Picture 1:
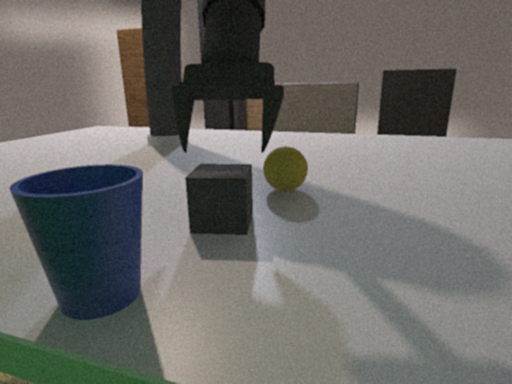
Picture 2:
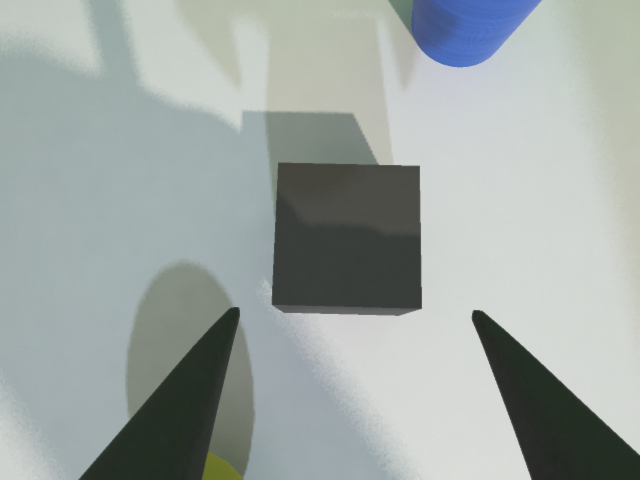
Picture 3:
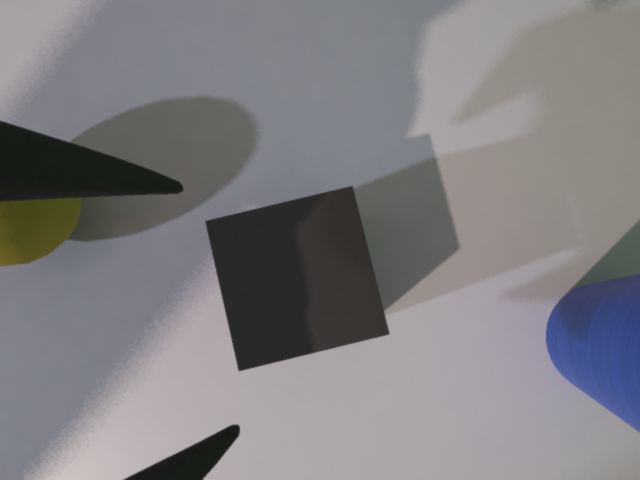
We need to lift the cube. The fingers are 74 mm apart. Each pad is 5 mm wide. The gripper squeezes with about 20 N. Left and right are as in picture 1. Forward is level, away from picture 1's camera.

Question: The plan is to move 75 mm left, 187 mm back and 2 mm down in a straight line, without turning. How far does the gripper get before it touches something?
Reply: About 130 mm
